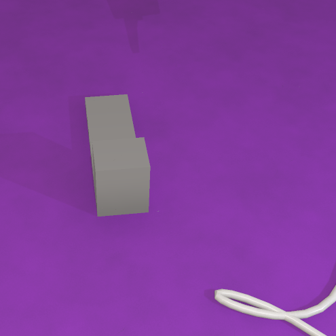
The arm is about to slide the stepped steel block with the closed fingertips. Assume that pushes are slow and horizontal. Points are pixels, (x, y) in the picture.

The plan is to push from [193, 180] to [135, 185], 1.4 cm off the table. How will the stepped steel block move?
It slides, and turns clockwise by about 10° (seen from above).

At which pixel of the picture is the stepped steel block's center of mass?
[117, 160]
